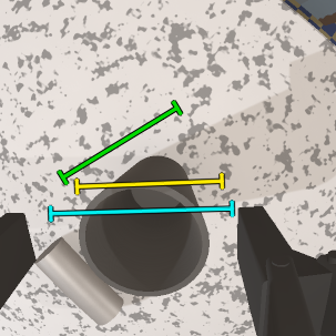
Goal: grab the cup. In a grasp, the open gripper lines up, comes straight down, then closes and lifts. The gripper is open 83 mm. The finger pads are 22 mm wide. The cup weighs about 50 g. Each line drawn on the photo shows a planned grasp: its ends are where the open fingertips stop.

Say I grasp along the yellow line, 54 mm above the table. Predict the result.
It's held firmly, and lifts cleanly.
